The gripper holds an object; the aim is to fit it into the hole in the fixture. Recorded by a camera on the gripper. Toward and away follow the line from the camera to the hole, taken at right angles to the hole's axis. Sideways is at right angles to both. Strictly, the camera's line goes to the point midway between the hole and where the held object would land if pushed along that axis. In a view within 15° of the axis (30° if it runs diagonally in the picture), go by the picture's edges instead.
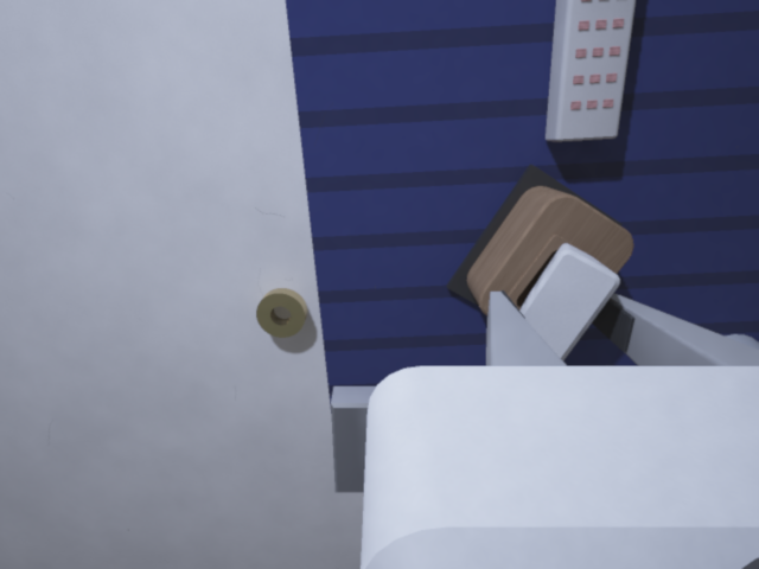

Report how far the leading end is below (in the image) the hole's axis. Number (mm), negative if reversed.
-7
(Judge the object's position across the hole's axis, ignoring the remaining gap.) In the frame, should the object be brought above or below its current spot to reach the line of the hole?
Below
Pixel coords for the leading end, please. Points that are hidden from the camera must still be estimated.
[561, 277]
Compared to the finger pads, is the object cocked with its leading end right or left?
right
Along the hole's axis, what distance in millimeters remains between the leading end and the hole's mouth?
4 mm
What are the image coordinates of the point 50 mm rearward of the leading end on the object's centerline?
[560, 288]
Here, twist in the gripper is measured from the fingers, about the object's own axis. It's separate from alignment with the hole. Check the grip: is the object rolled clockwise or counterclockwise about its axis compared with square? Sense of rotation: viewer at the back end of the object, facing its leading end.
clockwise
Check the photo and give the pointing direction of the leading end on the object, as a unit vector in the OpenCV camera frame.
[0.41, -0.11, 0.91]
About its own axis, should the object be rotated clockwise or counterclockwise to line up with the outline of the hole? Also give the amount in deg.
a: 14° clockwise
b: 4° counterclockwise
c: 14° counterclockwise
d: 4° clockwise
d
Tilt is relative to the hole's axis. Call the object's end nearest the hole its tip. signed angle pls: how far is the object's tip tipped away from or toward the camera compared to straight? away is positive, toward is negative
+27°
